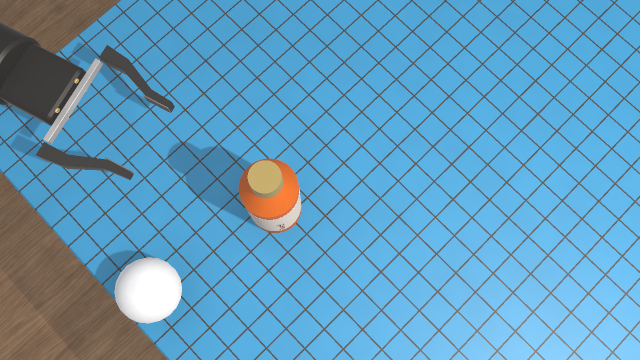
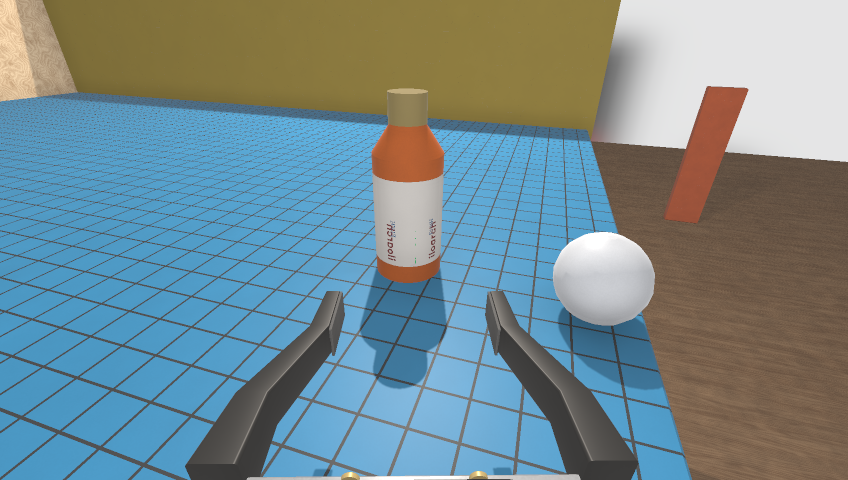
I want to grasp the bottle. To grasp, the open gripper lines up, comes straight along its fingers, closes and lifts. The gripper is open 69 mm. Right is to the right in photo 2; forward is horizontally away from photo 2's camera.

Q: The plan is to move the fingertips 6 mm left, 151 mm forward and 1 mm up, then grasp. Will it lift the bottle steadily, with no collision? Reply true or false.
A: true

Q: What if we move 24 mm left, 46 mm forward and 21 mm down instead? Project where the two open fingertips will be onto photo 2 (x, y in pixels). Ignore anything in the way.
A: (321, 284) and (434, 284)

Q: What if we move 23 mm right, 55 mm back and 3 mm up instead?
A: (381, 393) and (574, 392)

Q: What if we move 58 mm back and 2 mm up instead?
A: (312, 401) and (510, 400)

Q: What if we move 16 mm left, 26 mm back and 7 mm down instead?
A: (297, 352) and (456, 352)

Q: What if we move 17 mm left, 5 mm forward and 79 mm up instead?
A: (285, 134) and (458, 136)

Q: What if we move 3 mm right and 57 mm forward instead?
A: (366, 246) and (478, 246)

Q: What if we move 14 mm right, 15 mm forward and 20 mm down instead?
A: (378, 316) and (504, 316)

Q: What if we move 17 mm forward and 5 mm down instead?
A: (350, 290) and (480, 290)
